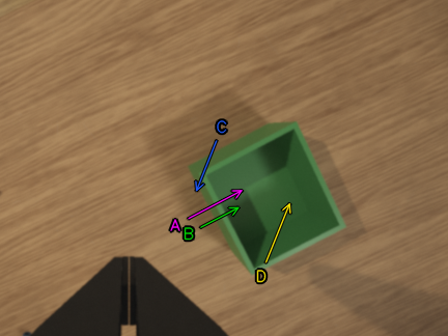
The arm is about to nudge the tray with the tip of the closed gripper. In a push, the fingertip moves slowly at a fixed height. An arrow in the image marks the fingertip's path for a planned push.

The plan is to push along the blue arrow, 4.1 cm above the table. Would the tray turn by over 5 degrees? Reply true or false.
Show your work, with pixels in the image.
The push goes from (216, 140) to (196, 190).
In the image, it goes mostly down.
The center of mass is at (258, 193). Projected to the push's height, it's at (269, 198).
The push's line passes left of the center of mass.
Pushing down, left of the center of mass, turns it counterclockwise.
Answer: true
